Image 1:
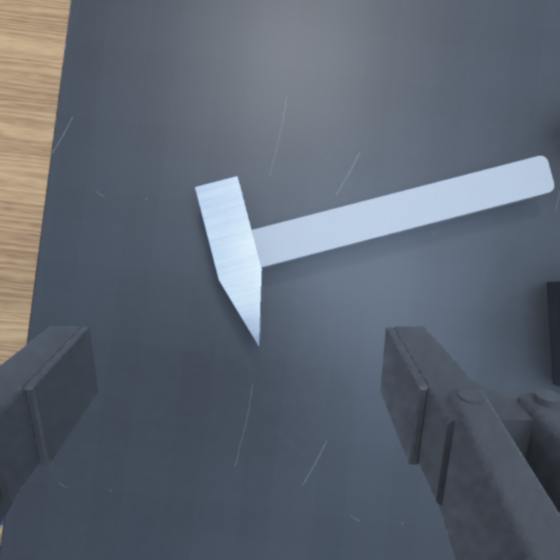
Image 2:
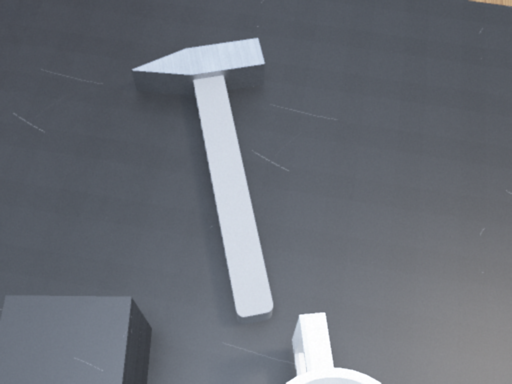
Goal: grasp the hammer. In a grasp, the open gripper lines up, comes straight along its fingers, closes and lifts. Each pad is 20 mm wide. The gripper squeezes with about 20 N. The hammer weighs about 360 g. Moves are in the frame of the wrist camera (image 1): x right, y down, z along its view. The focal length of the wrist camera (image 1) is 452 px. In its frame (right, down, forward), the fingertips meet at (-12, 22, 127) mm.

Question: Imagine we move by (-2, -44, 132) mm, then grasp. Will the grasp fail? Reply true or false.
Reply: true

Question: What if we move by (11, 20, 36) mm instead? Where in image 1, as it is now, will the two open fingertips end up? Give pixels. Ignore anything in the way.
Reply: (165, 396) and (389, 396)

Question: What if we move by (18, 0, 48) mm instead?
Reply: (192, 337) and (400, 337)

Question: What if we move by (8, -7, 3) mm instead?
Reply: (126, 334) and (407, 334)

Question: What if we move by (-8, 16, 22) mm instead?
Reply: (98, 395) and (343, 395)

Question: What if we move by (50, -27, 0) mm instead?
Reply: (271, 264) and (557, 265)

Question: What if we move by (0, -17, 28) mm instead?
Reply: (128, 294) and (364, 294)
